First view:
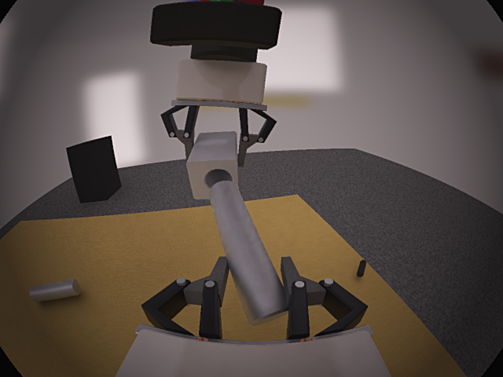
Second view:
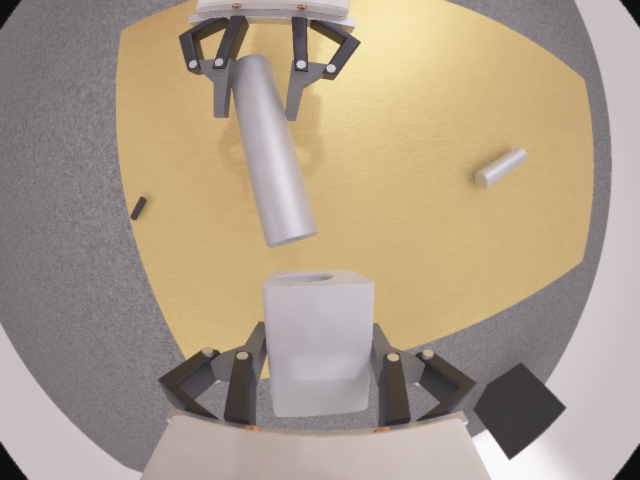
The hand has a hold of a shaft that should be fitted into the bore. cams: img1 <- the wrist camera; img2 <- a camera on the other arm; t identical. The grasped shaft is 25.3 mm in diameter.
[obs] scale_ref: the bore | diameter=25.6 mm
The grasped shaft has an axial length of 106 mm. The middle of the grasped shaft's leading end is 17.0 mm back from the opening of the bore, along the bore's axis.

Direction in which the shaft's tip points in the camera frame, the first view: [-0.33, -0.61, 0.72]
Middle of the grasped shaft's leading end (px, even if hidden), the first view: (223, 191)
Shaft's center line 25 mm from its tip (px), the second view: (279, 191)
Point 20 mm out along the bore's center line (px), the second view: (303, 235)

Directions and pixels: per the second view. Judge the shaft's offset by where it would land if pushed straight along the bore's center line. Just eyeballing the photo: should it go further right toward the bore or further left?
It should go further right.

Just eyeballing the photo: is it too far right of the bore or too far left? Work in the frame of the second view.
It's too far left.
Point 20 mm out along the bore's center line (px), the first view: (217, 195)
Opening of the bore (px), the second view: (304, 276)

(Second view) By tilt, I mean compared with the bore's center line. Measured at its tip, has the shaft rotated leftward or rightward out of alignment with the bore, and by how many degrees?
Rightward, 15°

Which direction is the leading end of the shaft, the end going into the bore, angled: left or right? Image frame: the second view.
right
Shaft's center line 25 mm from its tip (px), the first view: (230, 212)
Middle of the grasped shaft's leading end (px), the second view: (293, 241)
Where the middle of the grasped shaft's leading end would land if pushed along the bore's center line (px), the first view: (224, 179)
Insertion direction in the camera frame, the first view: [-0.08, -0.62, 0.78]
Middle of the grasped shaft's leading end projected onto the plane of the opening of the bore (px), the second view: (294, 277)

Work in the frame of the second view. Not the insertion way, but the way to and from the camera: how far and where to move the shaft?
1.8 mm farther from the camera

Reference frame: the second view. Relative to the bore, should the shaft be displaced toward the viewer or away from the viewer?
Away from the viewer
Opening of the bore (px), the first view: (218, 181)

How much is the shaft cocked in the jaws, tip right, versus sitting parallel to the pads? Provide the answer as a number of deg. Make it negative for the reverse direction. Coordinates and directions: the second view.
20

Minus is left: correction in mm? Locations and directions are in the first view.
-4.7 mm

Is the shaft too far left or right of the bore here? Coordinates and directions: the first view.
right
